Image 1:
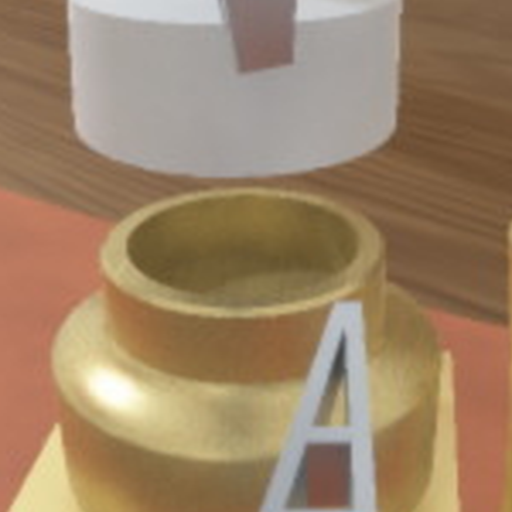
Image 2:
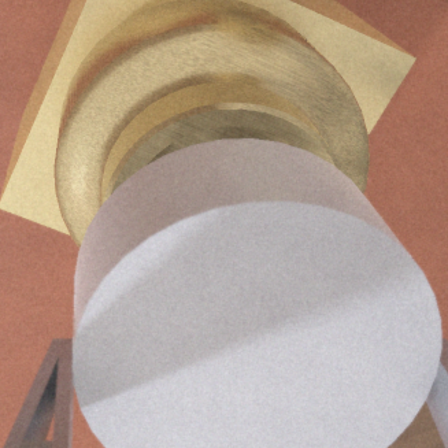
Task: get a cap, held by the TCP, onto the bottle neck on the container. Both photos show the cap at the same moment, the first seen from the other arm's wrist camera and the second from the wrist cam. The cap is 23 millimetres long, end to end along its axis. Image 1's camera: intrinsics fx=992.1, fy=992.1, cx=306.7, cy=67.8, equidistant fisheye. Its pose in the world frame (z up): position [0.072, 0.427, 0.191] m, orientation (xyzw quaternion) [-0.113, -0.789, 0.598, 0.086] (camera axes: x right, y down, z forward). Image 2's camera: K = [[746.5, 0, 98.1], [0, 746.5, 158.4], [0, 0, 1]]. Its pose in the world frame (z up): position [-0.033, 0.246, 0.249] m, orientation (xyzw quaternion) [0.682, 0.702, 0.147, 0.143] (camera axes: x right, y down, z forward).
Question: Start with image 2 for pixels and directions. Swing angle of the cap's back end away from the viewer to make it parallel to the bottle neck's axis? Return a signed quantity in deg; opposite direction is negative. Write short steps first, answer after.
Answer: If it were straight, the cap would be seen about 34° from end-on
It's seen about 34° from end-on
Its back end leans 34 - 34 = 0°
So: 0

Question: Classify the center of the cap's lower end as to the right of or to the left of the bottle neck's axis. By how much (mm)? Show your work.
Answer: Leading end at [229, 281], bottle neck at [225, 220]
Gap along the axis ≈ 22.0 mm
Pushed straight on, it lands at [212, 221]
Its miss has a component of 13.1 px to the left
Scale that way ≈ 4.98 px/mm
Offset = 13.1 / 4.98 = 2.6 mm
So: left, 2.6 mm
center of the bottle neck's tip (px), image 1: [242, 240]
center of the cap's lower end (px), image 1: [235, 117]
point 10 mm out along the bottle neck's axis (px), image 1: [241, 188]
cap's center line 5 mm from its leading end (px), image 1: [235, 89]
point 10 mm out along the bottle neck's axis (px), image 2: [233, 246]
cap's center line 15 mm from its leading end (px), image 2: [245, 333]
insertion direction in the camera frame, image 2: [0.00, -0.40, 0.92]
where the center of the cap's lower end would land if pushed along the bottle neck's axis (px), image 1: [238, 234]
